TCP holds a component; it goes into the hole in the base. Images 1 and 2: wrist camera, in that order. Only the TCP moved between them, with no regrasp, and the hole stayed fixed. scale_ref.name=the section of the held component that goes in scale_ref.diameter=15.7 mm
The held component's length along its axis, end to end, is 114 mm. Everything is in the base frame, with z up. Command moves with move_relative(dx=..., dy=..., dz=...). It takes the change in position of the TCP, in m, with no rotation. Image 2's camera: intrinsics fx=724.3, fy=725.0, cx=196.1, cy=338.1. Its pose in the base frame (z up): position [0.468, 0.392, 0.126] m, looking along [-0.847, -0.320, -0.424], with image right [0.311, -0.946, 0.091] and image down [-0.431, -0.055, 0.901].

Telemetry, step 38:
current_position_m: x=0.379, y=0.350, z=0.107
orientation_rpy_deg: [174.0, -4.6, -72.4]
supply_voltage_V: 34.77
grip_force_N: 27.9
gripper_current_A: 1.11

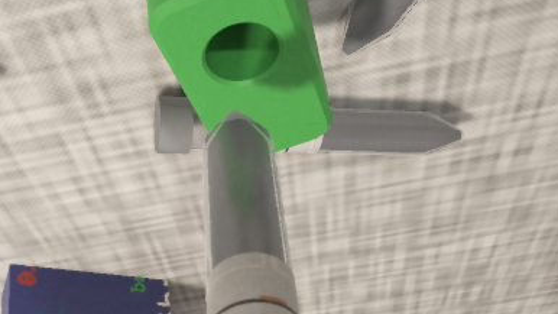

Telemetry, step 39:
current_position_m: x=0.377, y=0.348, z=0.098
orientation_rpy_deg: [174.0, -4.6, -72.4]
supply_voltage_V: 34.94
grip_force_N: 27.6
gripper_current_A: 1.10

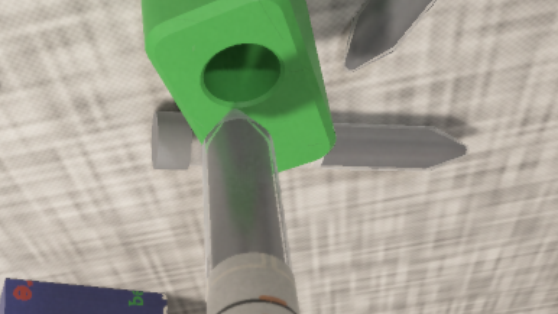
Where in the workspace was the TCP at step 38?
x=0.379, y=0.350, z=0.107
